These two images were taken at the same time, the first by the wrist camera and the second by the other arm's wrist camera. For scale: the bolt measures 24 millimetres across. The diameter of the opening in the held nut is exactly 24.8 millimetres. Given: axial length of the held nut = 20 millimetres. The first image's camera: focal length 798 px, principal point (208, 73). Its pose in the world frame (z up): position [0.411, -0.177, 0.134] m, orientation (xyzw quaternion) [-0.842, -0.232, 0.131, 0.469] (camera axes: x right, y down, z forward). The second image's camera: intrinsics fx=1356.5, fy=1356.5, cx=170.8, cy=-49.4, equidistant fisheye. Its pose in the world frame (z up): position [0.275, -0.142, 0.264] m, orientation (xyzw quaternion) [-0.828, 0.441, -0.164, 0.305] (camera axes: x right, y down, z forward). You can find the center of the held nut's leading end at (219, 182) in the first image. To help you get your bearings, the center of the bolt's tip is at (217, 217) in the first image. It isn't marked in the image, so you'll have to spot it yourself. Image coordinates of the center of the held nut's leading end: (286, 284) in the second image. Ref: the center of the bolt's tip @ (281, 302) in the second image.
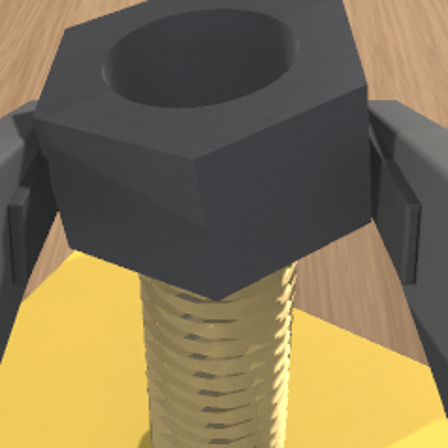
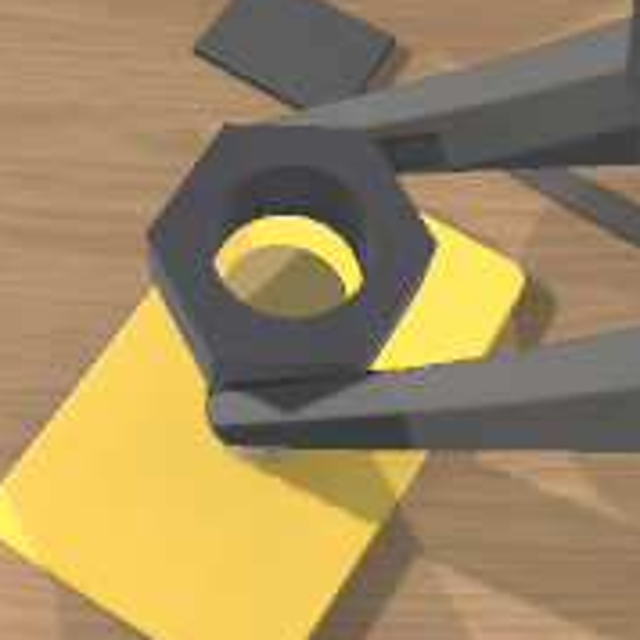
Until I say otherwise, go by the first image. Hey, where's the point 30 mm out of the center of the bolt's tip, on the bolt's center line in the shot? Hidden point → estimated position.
(218, 31)
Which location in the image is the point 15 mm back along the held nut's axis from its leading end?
(205, 89)
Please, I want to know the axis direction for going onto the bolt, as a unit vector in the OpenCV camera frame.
[0.00, 0.85, 0.53]
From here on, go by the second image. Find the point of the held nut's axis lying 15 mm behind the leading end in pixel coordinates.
(290, 252)
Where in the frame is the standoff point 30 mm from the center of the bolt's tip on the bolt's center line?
(295, 216)
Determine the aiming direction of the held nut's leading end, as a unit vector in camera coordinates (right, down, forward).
[0.03, 0.55, 0.83]
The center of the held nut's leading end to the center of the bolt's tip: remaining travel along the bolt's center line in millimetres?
6.6 mm
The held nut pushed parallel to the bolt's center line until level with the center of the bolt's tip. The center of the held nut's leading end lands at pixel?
(283, 301)
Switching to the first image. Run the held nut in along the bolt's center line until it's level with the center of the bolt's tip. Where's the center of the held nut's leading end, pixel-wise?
(218, 218)
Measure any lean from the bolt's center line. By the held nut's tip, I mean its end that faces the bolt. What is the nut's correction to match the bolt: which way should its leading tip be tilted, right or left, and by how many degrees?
Left, 7 degrees
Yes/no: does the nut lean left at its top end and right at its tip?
yes
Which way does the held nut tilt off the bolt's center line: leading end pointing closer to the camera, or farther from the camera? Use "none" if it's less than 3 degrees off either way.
none
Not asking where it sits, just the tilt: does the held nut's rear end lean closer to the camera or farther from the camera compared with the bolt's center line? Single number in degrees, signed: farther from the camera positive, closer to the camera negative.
1
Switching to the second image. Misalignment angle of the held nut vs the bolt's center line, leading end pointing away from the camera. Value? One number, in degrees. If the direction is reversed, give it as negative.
7
